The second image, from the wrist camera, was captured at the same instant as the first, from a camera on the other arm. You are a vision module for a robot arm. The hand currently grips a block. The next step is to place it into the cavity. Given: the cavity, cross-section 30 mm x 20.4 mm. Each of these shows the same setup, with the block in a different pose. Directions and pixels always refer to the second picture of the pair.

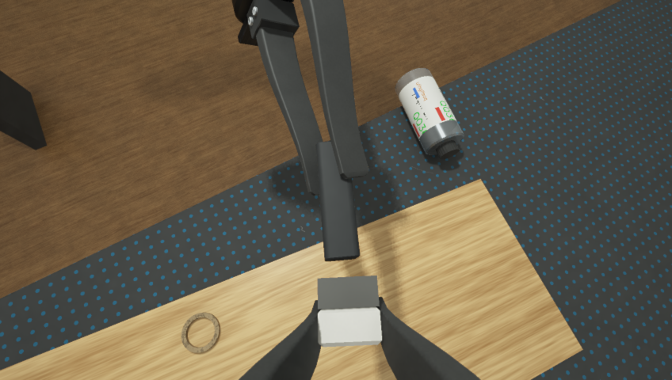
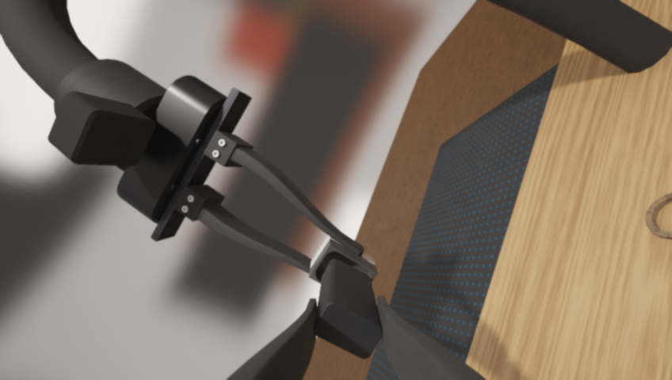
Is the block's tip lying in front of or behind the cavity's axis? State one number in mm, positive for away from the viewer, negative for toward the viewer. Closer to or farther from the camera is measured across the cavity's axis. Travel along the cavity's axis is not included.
-2
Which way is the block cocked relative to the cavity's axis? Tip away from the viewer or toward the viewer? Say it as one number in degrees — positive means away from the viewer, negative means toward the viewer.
4
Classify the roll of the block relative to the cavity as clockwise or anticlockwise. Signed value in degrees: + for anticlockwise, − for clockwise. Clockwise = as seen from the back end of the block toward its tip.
5
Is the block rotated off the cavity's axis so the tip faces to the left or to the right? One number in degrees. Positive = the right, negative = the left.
1
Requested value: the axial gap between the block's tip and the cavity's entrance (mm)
8 mm

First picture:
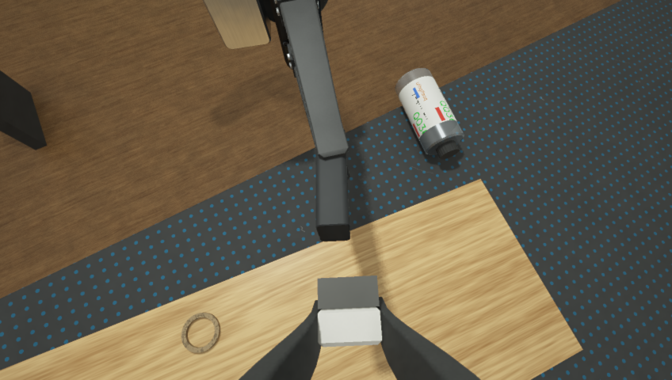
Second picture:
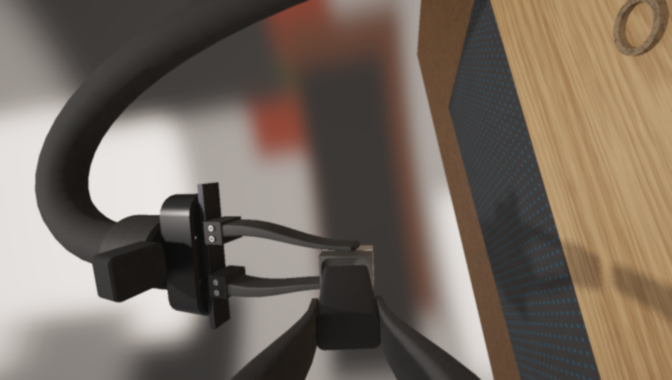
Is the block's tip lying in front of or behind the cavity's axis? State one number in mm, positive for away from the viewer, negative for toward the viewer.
-6
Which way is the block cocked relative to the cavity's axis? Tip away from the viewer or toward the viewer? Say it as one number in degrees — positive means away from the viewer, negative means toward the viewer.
2
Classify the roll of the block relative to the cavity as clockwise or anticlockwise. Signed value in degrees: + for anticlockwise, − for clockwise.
0
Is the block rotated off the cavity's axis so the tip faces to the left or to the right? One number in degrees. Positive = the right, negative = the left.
-7
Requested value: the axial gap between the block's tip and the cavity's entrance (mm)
20 mm

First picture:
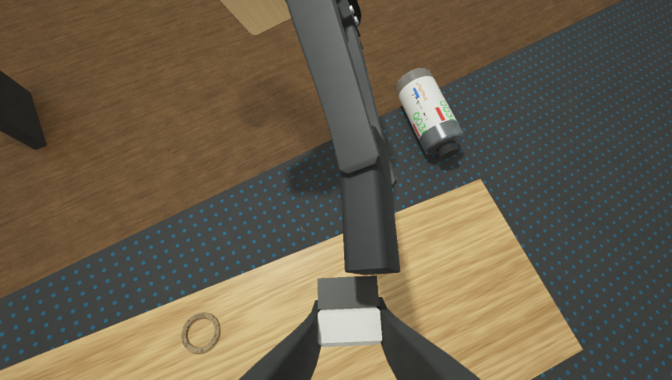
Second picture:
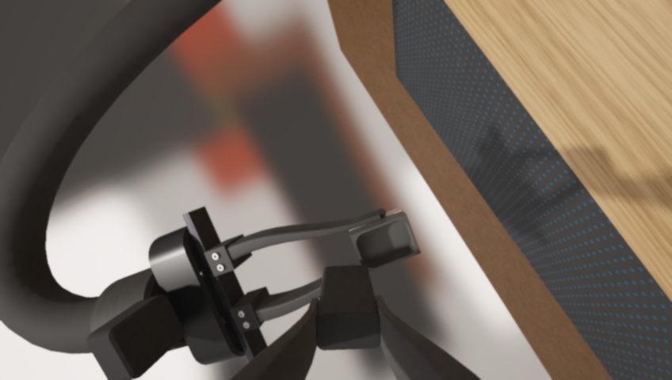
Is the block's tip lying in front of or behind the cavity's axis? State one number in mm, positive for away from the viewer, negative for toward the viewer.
14
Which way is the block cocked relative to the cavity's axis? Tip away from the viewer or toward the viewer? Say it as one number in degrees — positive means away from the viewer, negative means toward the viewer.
0
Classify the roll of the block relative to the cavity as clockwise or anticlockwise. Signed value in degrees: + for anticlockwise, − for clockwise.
-19
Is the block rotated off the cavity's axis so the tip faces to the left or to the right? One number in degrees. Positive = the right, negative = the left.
0
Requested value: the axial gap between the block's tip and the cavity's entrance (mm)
0 mm

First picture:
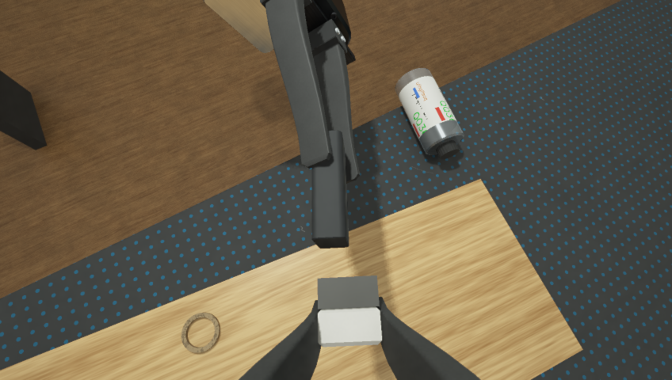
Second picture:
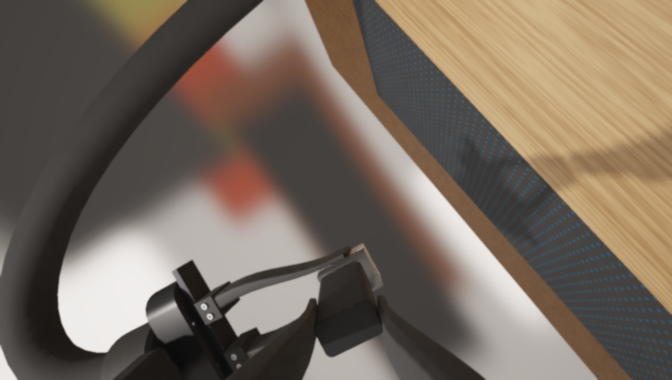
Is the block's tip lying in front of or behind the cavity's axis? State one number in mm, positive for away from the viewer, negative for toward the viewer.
-6
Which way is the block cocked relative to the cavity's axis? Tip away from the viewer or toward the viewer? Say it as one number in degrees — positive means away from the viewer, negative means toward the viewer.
1
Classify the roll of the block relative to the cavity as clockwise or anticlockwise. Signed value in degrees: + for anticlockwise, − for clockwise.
-2
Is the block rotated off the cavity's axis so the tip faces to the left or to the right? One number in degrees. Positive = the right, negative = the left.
-2
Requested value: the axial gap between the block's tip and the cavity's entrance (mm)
15 mm

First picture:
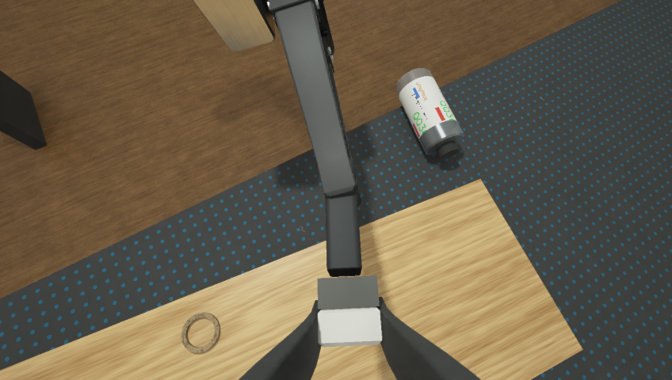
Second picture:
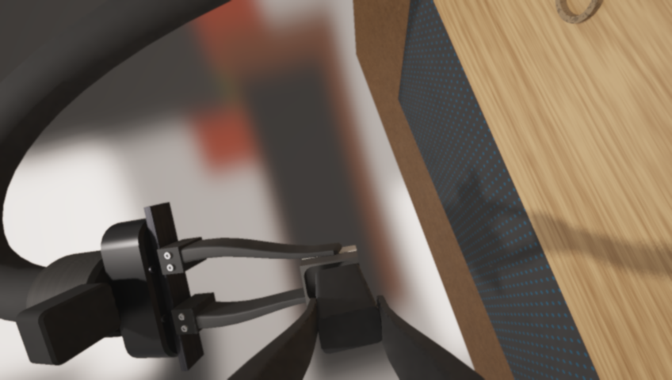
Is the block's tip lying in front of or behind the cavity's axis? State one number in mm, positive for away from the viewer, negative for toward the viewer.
-2
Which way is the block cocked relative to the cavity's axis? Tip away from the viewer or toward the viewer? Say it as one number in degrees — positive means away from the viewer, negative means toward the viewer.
1
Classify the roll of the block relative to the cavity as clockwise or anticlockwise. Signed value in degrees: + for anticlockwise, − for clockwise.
1
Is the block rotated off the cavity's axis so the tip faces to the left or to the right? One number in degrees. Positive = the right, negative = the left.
-4
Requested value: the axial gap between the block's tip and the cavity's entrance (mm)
3 mm

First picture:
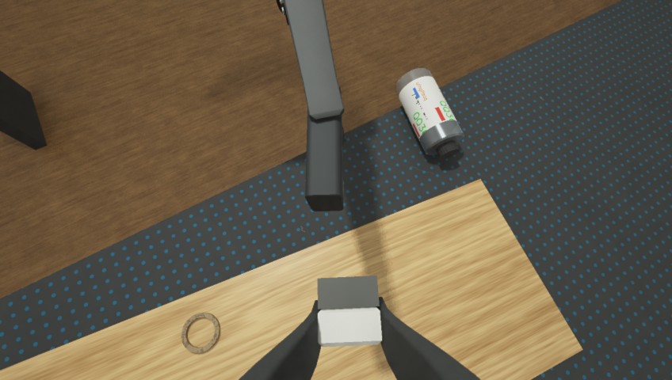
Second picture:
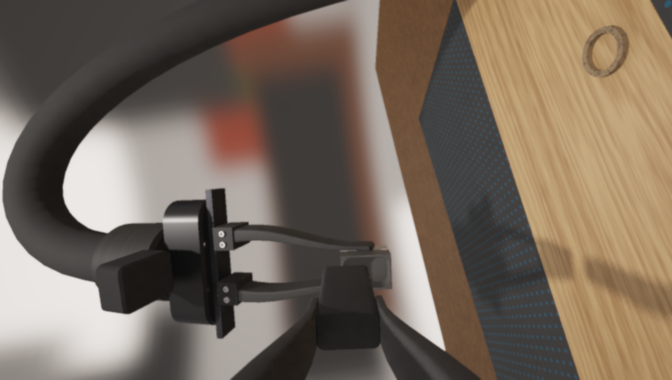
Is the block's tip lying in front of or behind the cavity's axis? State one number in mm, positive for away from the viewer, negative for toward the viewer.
-9
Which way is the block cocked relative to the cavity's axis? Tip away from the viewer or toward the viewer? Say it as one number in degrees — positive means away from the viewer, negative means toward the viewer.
-2
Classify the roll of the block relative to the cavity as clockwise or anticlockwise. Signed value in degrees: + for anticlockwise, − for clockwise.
0
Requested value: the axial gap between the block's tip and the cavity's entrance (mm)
30 mm
